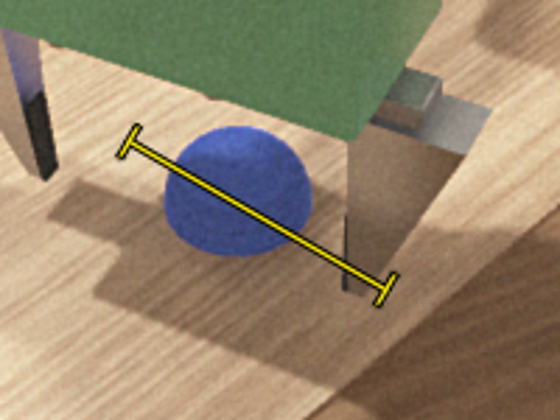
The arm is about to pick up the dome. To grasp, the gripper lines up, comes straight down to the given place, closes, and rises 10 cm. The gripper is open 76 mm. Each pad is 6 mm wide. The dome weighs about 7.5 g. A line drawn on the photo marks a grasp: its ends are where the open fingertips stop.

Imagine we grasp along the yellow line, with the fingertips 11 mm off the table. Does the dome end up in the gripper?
No.
